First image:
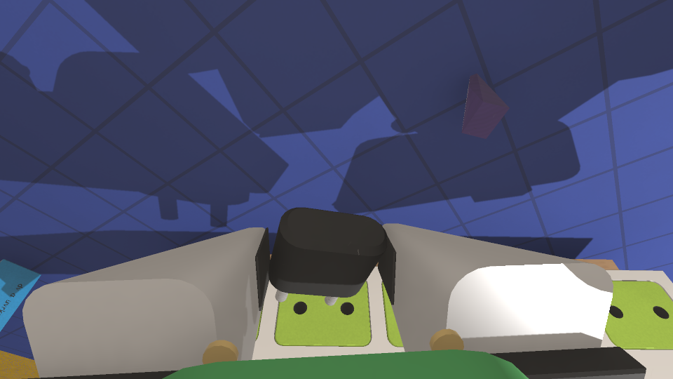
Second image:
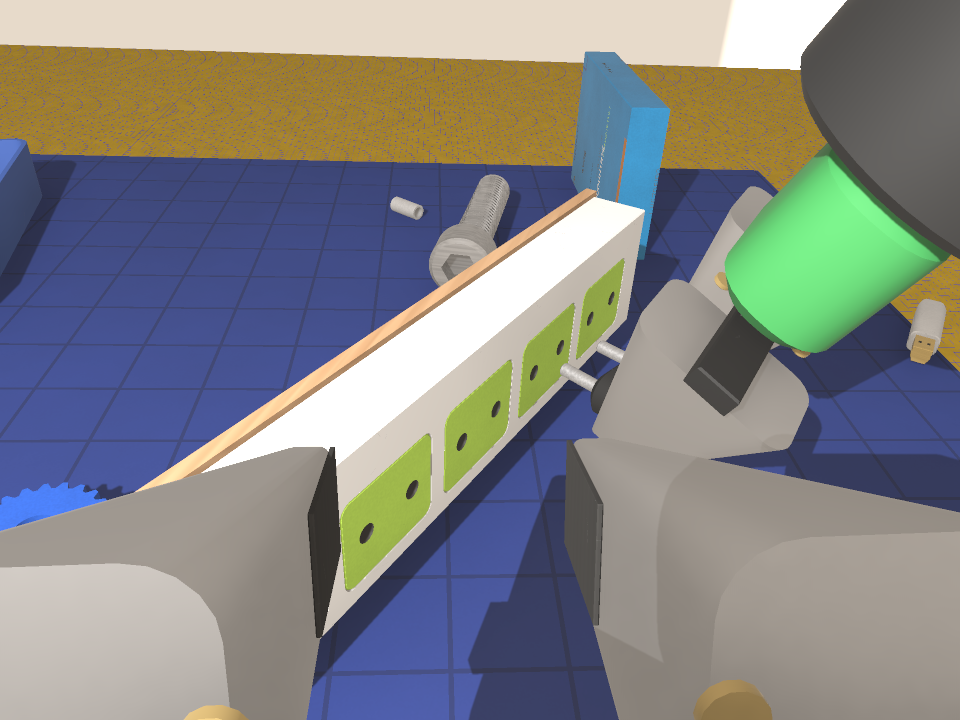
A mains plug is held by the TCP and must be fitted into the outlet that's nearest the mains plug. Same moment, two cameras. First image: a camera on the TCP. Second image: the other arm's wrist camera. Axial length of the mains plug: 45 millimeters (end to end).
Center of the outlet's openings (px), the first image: [323, 308]
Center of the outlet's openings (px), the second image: [547, 359]
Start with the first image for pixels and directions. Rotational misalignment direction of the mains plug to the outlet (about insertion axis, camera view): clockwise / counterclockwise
counterclockwise
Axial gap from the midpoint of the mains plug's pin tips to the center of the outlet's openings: 0.0094 m
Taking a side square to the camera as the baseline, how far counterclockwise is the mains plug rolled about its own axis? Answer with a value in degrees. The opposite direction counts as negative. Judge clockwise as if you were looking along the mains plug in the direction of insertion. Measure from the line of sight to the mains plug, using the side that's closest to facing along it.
22
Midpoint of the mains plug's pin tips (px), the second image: [581, 356]
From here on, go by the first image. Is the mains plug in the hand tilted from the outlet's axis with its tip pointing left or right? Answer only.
Left
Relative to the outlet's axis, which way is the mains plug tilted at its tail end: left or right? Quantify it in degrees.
Right, 14 degrees
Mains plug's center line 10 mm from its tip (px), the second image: [605, 369]
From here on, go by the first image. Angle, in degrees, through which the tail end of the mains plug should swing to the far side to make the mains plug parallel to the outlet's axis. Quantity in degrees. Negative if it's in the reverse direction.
2
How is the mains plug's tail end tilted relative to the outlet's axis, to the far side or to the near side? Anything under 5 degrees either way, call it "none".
none
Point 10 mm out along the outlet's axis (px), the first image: [323, 295]
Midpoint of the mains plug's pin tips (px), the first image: [305, 299]
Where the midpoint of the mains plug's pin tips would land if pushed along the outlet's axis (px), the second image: [557, 348]
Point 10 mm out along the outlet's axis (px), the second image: [574, 369]
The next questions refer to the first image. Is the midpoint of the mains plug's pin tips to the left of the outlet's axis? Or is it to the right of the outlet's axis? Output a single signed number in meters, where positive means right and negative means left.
-0.0070
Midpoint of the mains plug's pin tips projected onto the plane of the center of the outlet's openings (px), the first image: [306, 310]
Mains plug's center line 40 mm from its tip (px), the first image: [332, 237]
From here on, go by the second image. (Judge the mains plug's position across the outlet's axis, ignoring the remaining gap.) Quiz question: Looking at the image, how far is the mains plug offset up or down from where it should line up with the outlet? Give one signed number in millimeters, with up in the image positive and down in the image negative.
+4.9 mm
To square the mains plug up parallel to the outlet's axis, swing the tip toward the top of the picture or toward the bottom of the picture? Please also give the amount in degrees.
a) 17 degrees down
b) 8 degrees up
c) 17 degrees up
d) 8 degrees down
d
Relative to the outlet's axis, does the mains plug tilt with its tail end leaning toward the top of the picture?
No
